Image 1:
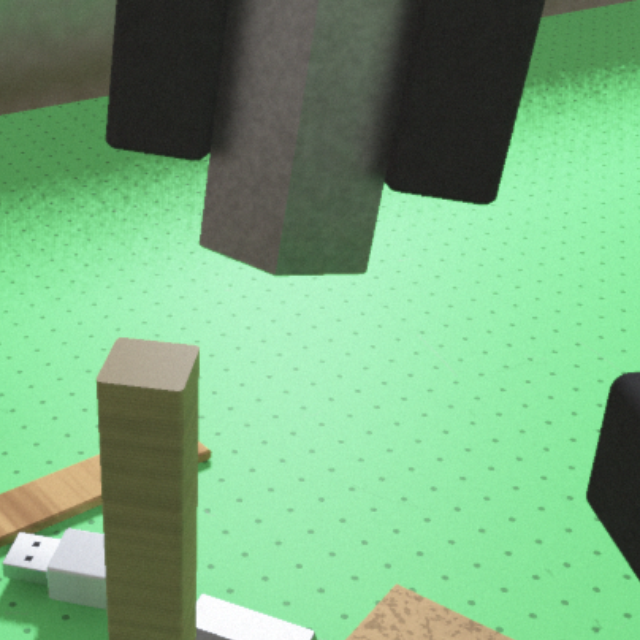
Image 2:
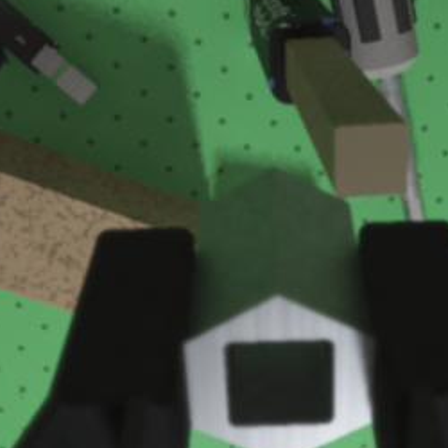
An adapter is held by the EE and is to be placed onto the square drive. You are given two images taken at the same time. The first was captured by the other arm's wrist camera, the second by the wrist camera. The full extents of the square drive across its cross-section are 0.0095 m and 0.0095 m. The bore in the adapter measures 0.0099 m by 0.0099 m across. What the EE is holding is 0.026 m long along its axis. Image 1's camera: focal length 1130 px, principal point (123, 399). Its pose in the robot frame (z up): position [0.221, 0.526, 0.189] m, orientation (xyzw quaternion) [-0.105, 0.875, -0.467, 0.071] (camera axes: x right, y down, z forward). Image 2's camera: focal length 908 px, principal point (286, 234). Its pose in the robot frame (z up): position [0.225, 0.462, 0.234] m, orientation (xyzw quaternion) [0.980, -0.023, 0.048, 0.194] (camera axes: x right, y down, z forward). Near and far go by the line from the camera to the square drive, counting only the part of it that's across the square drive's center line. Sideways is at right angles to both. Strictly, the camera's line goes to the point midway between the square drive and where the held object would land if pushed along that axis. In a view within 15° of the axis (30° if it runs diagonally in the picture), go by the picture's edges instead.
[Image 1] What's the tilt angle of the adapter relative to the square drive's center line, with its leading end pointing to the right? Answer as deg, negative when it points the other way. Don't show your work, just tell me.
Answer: -6
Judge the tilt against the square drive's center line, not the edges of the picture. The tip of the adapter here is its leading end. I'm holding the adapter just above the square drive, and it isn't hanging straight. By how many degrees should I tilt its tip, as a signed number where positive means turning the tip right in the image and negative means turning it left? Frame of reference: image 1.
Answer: 6°
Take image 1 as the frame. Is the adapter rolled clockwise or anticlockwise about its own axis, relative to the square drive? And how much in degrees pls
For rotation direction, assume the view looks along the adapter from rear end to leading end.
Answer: 0°
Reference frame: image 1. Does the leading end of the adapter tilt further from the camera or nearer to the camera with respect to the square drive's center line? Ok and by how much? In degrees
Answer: nearer, 7°
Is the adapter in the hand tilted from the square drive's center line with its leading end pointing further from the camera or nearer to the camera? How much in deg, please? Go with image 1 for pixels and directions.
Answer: nearer, 7°
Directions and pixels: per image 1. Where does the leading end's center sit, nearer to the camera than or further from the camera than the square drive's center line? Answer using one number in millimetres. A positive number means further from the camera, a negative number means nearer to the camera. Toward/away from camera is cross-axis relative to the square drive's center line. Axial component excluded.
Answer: 2.2
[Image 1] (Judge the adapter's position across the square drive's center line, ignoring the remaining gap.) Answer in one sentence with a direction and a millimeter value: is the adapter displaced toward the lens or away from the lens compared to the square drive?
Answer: It is displaced 2.2 mm away from the lens.
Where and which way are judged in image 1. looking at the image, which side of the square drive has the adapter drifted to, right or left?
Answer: right
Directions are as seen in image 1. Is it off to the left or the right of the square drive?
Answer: right
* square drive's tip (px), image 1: (148, 363)
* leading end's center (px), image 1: (287, 245)
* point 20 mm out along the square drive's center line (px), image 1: (145, 189)
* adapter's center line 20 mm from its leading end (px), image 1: (319, 44)
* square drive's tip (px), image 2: (371, 160)
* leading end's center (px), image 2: (276, 240)
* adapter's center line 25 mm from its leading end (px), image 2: (280, 379)
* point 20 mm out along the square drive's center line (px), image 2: (407, 217)
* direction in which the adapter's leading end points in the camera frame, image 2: [-0.02, -0.50, 0.87]
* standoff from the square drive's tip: 13.0 mm
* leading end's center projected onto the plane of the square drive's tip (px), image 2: (266, 201)
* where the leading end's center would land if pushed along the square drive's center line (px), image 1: (280, 354)
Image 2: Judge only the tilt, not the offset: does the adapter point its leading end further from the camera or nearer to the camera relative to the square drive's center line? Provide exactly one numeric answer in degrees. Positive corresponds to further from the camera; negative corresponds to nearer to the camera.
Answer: -5
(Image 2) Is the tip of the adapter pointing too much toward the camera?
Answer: Yes
